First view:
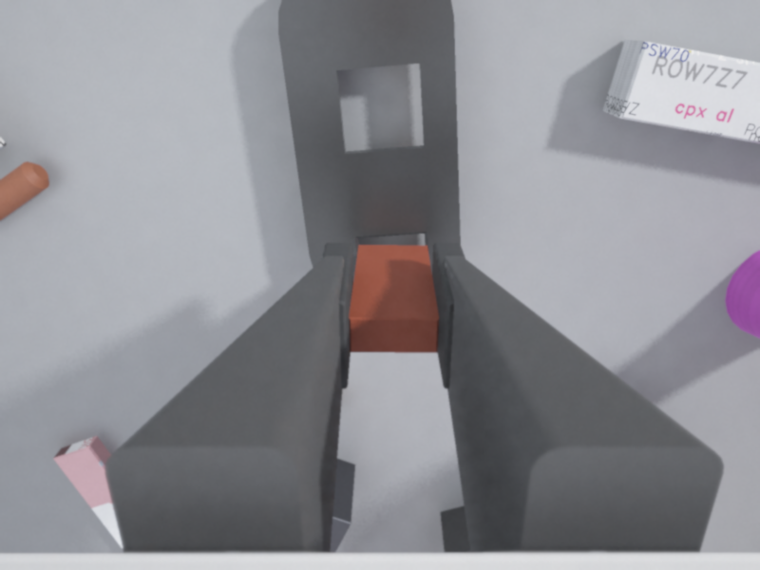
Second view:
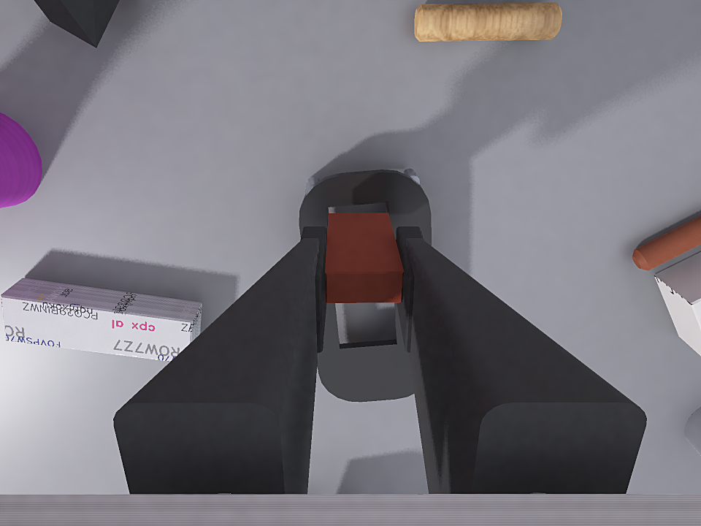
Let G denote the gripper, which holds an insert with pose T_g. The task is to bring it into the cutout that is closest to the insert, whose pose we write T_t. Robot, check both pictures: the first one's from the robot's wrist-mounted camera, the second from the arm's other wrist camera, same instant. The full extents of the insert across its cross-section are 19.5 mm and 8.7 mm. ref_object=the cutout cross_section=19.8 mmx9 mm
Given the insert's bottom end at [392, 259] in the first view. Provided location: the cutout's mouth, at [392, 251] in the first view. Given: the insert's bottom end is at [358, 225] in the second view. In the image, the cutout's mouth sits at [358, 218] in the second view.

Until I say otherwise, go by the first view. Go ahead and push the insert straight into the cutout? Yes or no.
No. Roll the insert 5° counterclockwise, as seen from its tail end. Then guide it straight in.
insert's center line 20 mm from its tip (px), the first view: [393, 287]
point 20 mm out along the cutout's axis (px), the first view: [392, 277]
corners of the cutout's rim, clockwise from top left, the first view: [357, 239], [424, 234], [426, 262], [360, 267]
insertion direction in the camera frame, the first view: [0.02, -0.41, 0.91]
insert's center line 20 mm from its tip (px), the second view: [360, 248]
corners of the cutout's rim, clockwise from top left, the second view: [327, 208], [386, 203], [387, 228], [330, 233]
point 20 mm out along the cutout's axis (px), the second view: [360, 240]
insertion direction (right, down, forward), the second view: [-0.02, -0.41, 0.91]
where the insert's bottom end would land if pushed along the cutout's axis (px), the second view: [357, 218]
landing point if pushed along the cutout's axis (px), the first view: [392, 250]
